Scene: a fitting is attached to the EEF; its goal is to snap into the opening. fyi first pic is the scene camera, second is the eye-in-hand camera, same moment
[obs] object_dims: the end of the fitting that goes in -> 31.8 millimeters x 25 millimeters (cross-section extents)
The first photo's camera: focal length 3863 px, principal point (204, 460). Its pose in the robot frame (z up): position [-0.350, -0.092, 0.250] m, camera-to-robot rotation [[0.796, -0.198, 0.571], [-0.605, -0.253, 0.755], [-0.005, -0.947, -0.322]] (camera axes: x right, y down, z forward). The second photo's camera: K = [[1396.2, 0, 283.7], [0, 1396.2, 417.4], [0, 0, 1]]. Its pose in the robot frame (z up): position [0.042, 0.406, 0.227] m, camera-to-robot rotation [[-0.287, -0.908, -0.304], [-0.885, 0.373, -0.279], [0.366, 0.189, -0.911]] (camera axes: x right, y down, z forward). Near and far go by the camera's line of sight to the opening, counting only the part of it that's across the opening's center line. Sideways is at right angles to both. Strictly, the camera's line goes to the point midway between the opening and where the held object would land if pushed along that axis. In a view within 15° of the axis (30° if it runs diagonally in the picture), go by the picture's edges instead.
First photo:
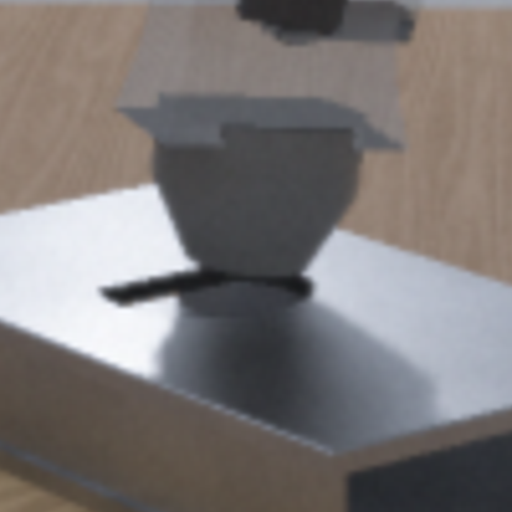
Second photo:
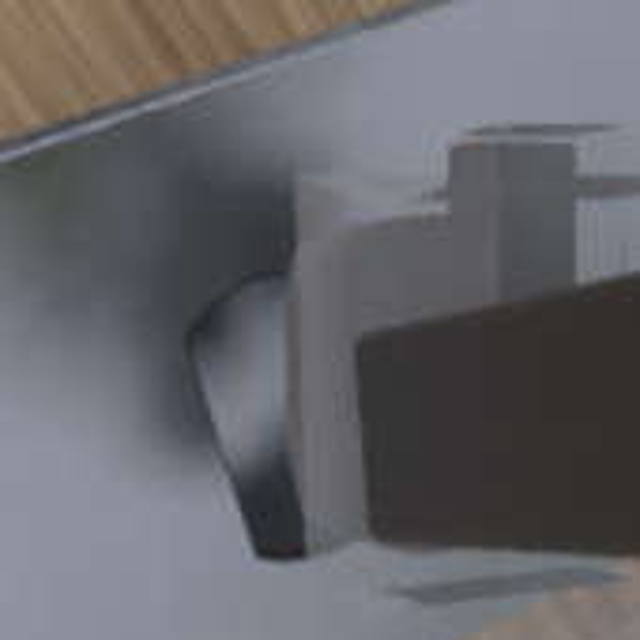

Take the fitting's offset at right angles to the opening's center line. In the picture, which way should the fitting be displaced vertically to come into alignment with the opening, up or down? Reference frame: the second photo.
Down
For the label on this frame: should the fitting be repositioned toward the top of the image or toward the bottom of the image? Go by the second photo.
Bottom
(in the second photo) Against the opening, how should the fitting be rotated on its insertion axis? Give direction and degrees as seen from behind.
Anticlockwise 19°
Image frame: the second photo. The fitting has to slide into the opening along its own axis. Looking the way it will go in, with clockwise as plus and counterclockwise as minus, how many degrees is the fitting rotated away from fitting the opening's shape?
+19°
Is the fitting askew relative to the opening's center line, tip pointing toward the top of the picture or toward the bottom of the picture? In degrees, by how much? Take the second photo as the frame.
6° down
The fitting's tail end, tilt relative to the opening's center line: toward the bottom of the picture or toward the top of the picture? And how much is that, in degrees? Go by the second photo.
6° up
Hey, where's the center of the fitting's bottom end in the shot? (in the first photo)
(246, 259)
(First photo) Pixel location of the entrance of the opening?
(206, 287)
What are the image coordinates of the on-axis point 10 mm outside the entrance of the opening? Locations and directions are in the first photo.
(206, 224)
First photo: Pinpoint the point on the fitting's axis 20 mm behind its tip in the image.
(260, 132)
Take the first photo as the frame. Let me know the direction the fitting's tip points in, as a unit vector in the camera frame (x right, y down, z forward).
[-0.10, 0.95, 0.29]
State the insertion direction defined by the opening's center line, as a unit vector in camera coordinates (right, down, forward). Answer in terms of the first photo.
[0.01, 0.95, 0.32]
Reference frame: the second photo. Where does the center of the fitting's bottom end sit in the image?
(332, 373)
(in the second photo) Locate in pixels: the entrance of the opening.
(299, 418)
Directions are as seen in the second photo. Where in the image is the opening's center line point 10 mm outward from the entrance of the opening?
(335, 436)
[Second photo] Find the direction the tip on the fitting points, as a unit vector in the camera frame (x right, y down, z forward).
[-0.37, -0.08, 0.92]
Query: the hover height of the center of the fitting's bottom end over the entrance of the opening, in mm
4.4
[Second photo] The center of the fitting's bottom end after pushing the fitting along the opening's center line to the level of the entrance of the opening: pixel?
(316, 367)
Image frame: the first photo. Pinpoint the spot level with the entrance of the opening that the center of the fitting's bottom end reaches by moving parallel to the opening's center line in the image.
(246, 287)
